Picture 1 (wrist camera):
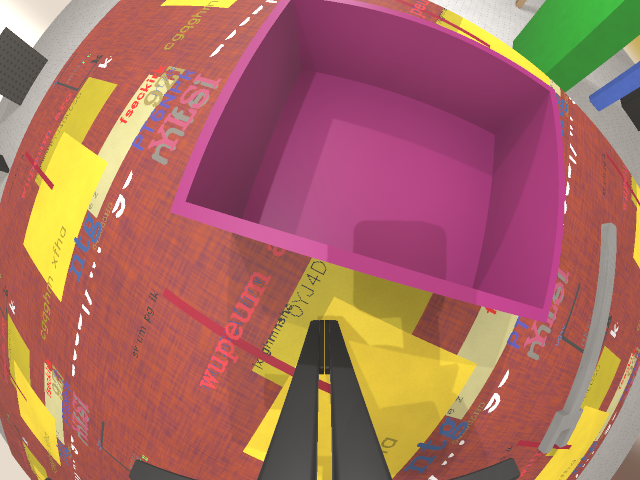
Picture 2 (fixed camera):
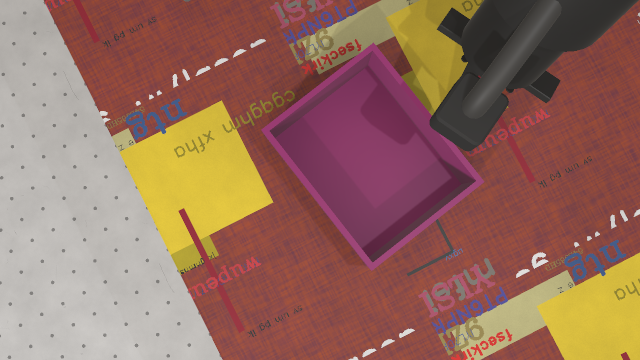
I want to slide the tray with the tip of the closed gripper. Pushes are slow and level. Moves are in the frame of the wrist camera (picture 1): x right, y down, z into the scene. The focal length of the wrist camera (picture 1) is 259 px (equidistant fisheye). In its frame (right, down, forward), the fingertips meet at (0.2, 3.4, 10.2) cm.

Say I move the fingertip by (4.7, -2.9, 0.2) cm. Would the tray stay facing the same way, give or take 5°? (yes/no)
no

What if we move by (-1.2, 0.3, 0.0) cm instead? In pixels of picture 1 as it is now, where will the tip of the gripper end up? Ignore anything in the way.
(295, 329)

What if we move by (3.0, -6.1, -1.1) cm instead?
(405, 168)
